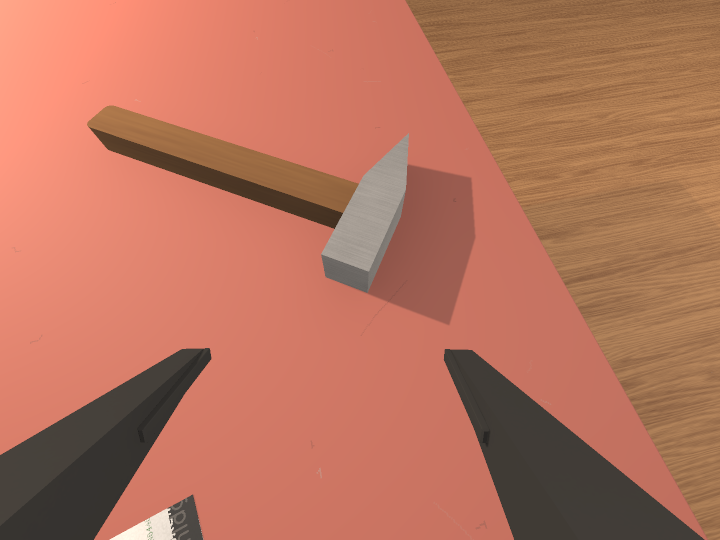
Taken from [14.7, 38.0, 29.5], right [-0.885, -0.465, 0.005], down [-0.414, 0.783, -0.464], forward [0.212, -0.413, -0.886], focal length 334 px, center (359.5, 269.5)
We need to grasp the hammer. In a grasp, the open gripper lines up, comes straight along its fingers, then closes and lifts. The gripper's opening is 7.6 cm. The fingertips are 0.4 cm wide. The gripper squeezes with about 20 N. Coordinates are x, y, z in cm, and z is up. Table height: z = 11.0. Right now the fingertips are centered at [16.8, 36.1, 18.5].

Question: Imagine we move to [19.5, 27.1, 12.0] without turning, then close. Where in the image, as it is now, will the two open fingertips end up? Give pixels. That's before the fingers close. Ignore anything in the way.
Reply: [310, 230] and [431, 231]

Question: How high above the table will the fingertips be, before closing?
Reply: 1.0 cm

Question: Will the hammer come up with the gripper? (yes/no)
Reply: yes

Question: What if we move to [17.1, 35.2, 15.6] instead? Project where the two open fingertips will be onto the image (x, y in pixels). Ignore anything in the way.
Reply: [246, 346] and [427, 347]

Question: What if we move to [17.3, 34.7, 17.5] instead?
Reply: [235, 320] and [438, 321]

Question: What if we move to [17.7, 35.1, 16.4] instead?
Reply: [229, 331] and [419, 332]

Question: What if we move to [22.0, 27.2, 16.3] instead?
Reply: [258, 167] and [402, 167]

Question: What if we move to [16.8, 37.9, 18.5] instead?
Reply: [173, 404] and [422, 405]

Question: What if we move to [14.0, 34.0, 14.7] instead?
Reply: [326, 359] and [500, 360]

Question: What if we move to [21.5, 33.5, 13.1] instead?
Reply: [213, 292] and [356, 292]

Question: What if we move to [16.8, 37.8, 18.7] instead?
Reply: [172, 402] and [424, 402]
